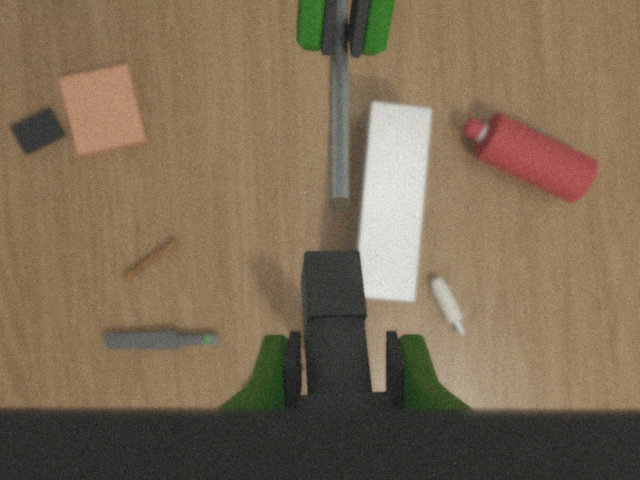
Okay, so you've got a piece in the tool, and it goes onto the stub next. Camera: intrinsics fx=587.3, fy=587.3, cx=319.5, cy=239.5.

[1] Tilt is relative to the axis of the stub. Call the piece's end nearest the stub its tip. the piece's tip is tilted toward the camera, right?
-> no
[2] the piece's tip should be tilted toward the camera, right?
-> yes
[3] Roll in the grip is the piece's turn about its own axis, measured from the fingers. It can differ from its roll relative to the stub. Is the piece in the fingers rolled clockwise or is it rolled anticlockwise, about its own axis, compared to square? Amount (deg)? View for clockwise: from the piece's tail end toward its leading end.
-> clockwise, 7°
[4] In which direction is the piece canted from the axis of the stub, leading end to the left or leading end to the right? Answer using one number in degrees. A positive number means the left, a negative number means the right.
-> 4
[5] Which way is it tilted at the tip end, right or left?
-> left
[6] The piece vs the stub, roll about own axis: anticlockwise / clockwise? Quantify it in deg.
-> clockwise, 1°
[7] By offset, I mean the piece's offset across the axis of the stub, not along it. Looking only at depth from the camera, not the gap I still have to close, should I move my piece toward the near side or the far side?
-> Toward the near side.
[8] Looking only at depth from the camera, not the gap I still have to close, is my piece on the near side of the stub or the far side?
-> It's on the far side.
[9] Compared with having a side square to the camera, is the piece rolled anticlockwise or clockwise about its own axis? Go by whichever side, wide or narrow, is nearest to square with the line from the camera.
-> clockwise
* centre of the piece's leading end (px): (328, 266)
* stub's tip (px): (338, 204)
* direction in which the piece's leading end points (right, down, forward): [-0.07, -0.87, 0.50]
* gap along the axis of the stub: 9.2 mm
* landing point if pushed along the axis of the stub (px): (329, 222)
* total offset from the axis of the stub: 9.4 mm
